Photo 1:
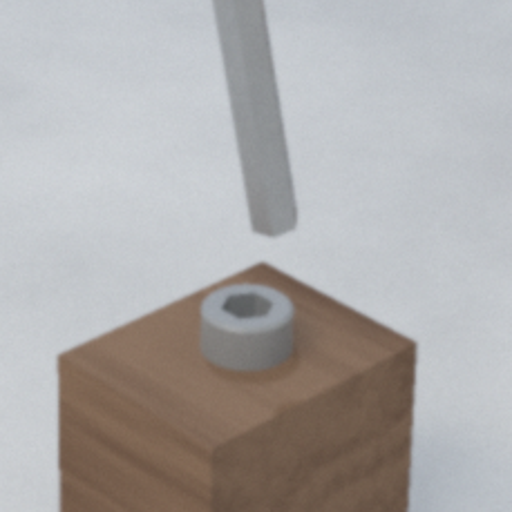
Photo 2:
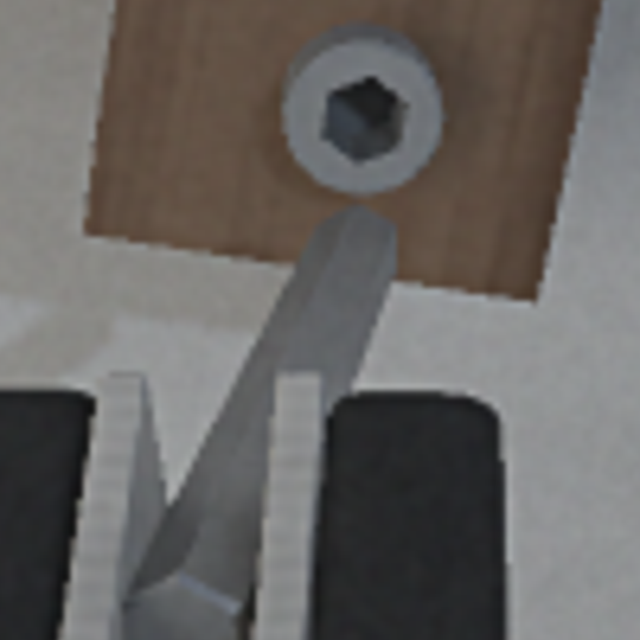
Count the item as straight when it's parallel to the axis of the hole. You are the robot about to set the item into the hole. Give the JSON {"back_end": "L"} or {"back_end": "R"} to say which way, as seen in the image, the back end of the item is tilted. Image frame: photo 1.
{"back_end": "L"}

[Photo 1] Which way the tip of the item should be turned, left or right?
It should be turned to the left.

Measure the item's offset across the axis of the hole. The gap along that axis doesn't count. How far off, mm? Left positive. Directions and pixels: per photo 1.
-2.8 mm

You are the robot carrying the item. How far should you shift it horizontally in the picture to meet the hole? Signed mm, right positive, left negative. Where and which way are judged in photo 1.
-2.8 mm

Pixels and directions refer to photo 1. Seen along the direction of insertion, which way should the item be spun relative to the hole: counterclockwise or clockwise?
It should be spun clockwise.

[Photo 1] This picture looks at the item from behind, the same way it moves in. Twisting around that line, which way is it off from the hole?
Counterclockwise.

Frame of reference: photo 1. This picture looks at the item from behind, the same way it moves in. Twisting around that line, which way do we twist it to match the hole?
Clockwise.

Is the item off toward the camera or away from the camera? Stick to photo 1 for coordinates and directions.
toward the camera

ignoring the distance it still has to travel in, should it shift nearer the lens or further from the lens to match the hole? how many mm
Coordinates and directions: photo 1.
further from the lens, 3.4 mm

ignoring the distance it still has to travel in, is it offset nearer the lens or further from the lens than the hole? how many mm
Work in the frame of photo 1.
nearer the lens, 3.4 mm

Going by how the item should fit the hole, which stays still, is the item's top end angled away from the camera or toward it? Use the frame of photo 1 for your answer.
The top end is angled 6 degrees toward the camera.

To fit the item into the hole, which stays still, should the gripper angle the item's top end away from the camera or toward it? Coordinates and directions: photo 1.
Angle the top end 6 degrees away from the camera.

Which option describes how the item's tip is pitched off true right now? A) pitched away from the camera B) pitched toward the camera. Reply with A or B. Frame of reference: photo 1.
A
